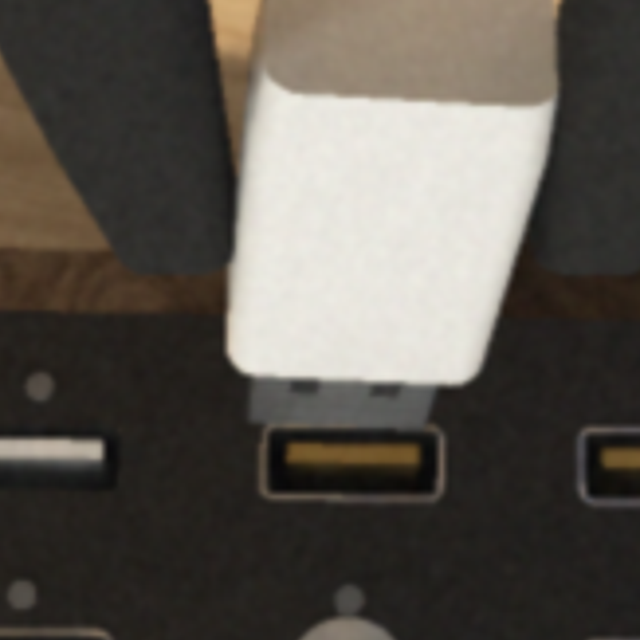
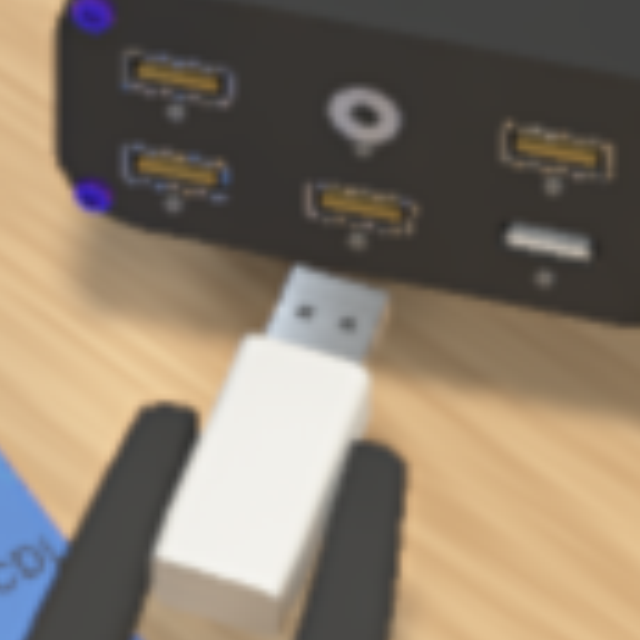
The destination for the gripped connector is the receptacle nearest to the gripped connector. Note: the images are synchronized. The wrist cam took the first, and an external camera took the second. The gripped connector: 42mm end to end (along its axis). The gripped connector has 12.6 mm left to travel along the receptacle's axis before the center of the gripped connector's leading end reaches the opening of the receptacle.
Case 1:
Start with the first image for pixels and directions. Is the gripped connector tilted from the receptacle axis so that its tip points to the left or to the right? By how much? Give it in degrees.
left, 7 degrees

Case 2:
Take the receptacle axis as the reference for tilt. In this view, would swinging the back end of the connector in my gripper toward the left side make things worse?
No

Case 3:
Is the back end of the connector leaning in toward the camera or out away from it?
away

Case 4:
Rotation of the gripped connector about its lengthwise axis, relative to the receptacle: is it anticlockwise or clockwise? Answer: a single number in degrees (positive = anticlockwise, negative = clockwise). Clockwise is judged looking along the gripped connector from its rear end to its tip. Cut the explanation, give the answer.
1

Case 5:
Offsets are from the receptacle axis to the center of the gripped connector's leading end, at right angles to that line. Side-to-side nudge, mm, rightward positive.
0.8 mm
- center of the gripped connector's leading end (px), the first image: (337, 398)
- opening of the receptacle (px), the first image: (352, 461)
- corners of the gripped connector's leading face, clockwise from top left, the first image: (249, 364), (423, 372), (425, 431), (248, 423)
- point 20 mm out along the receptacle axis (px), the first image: (347, 364)
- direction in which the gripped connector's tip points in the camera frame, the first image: [-0.11, 0.50, 0.86]
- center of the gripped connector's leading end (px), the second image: (342, 290)
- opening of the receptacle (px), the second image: (359, 208)
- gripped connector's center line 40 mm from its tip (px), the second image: (222, 581)
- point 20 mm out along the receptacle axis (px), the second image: (321, 334)
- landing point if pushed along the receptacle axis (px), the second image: (366, 212)
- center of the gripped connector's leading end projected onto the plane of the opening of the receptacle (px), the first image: (340, 457)
